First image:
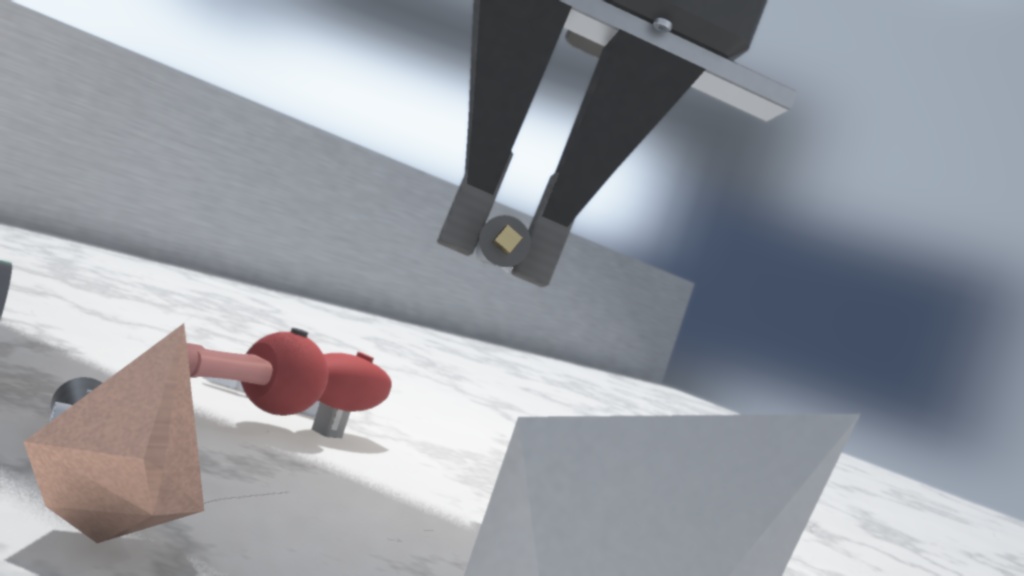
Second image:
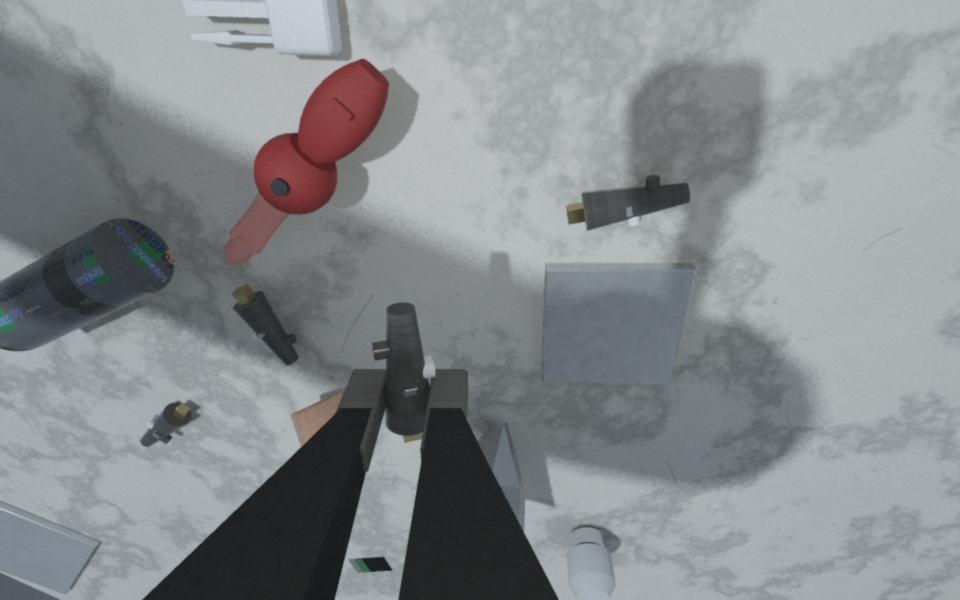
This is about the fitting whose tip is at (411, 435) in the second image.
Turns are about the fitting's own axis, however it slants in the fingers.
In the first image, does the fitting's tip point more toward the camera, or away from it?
toward

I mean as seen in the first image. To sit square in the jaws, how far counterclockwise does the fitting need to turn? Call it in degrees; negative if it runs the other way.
+17.3

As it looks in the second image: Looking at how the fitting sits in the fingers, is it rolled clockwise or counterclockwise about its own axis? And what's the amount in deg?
counterclockwise, 17.3°

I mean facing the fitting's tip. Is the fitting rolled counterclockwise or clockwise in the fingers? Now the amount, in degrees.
clockwise, 17.3°

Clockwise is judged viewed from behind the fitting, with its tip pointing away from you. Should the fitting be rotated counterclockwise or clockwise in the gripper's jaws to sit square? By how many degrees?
clockwise, 17.3°
